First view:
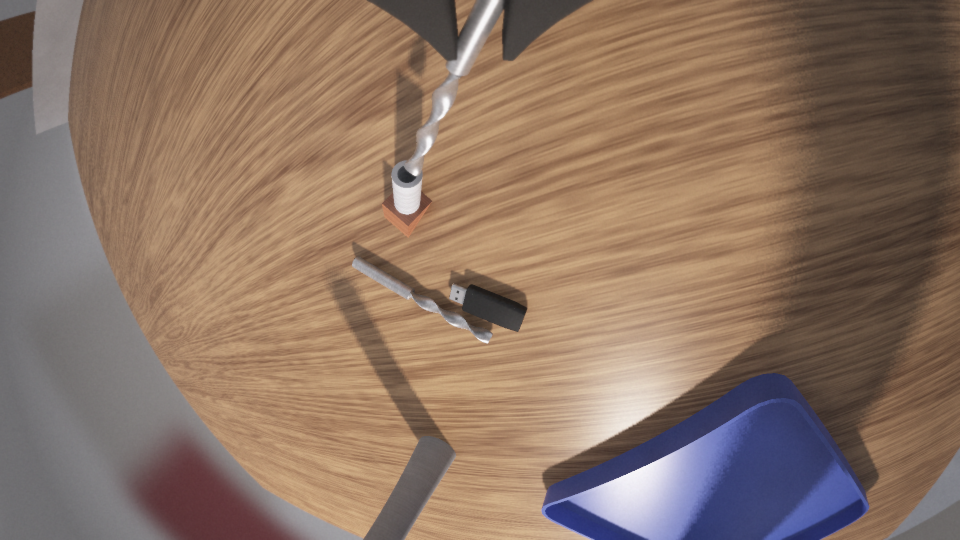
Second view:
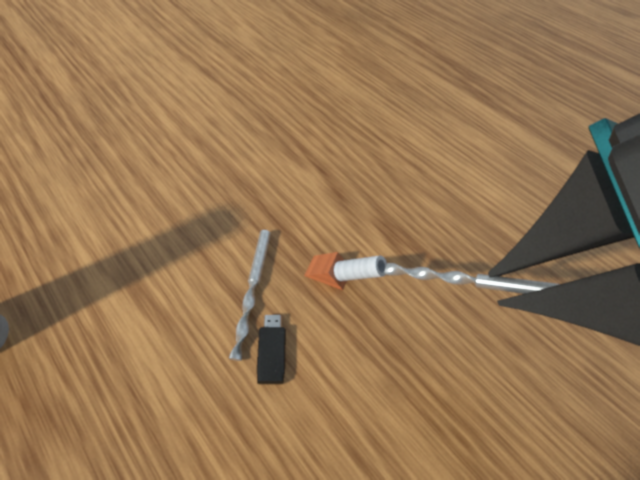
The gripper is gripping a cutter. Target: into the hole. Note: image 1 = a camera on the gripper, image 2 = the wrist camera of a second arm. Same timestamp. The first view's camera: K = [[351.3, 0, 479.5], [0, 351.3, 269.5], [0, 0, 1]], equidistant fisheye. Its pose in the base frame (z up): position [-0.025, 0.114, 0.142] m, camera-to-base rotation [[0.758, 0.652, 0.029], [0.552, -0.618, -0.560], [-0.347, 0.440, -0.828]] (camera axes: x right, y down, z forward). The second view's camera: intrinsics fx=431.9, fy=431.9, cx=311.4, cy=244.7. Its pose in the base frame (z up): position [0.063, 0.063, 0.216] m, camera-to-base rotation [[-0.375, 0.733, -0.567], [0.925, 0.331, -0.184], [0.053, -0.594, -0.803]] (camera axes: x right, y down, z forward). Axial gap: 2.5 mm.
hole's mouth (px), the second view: x=381, y=266
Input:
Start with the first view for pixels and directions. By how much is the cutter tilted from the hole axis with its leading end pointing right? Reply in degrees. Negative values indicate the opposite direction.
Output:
-13
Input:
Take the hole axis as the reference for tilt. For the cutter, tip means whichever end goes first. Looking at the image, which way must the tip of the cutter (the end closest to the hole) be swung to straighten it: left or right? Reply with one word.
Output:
right
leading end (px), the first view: x=411, y=170
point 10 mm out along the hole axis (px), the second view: x=399, y=263
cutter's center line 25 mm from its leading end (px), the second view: x=439, y=275
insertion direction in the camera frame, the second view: [-0.74, 0.14, 0.66]
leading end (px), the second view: x=386, y=268
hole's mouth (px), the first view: x=407, y=174
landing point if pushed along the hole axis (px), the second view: x=382, y=269
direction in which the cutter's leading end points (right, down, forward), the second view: [-0.86, -0.10, 0.50]
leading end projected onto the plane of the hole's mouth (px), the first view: x=411, y=173
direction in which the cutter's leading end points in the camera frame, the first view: [-0.40, 0.37, 0.84]
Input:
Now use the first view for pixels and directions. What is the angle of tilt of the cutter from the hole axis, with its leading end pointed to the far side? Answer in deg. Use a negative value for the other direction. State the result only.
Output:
-12
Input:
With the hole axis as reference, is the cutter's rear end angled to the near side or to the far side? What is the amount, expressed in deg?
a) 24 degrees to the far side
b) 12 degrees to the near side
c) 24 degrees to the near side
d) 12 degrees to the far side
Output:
d
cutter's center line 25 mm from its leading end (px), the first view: x=435, y=114
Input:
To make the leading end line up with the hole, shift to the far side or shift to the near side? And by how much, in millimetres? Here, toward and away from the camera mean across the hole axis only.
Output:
0.1 mm to the near side
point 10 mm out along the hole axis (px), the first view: x=407, y=159
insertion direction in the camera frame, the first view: [-0.19, 0.18, 0.96]
